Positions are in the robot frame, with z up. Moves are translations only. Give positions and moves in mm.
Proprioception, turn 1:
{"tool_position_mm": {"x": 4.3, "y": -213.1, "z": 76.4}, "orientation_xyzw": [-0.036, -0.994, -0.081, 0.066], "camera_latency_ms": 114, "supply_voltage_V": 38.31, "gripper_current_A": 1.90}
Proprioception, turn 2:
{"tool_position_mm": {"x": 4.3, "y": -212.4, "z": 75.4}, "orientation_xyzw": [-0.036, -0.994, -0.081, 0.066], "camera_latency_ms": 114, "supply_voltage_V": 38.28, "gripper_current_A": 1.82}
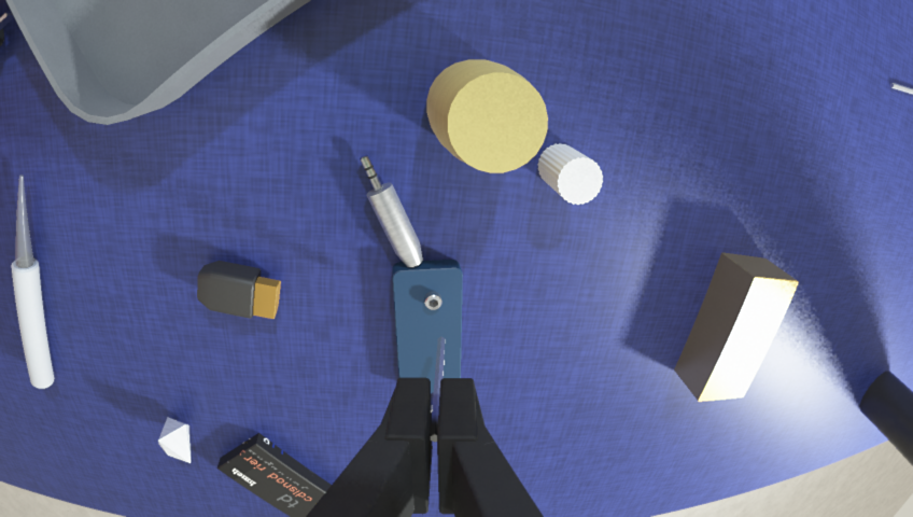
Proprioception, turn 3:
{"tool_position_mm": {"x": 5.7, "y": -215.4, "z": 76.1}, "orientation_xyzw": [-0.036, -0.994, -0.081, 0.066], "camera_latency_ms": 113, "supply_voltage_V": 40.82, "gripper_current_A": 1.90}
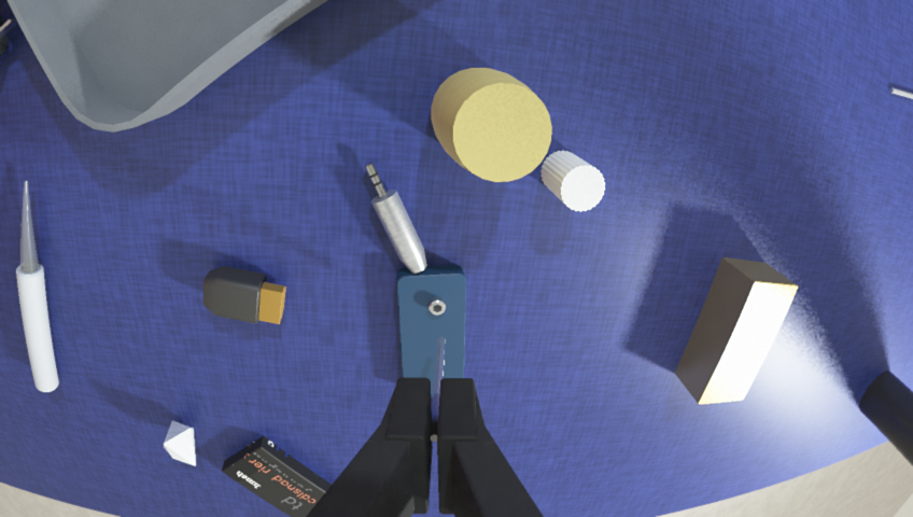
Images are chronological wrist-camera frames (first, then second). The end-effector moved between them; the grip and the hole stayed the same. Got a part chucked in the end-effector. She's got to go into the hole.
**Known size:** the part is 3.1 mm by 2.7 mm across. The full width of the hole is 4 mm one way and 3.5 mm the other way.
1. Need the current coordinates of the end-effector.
{"x": 5.7, "y": -215.4, "z": 76.1}
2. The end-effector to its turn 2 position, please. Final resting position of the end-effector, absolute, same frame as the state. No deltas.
{"x": 4.3, "y": -212.4, "z": 75.4}
